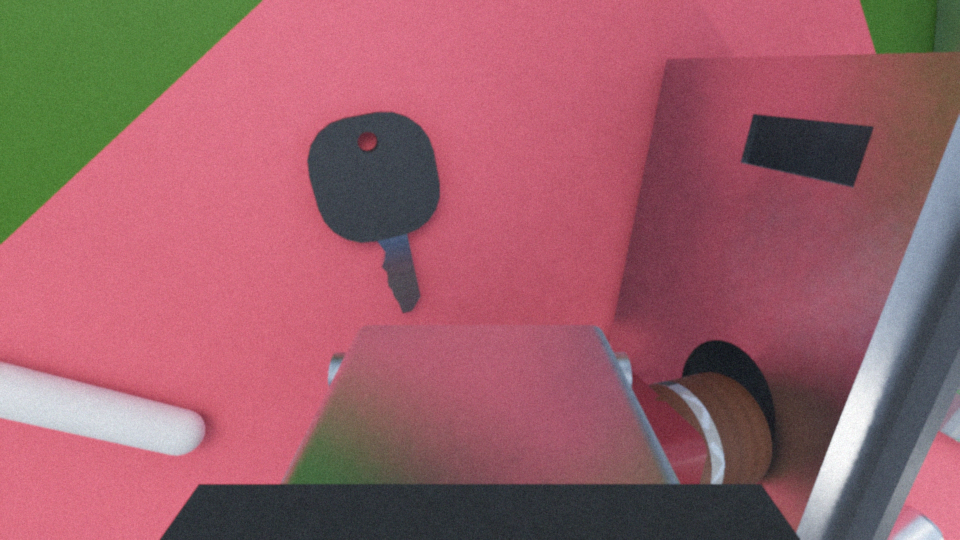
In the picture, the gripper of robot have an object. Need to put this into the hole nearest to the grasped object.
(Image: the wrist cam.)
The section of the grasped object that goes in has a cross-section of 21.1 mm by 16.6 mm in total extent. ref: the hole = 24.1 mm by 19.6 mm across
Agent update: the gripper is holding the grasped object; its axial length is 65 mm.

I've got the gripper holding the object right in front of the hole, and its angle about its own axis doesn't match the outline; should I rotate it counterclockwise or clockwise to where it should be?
Rotate it 2° counterclockwise.
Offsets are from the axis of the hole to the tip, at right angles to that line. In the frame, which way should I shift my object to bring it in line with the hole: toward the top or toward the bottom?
top
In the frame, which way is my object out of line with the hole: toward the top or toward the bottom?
bottom
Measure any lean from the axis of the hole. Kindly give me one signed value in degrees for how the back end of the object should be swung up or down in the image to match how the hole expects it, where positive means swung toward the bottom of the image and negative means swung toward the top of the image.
-6°
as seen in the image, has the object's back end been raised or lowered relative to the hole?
it's been lowered.
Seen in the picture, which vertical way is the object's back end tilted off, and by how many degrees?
Down, 6°
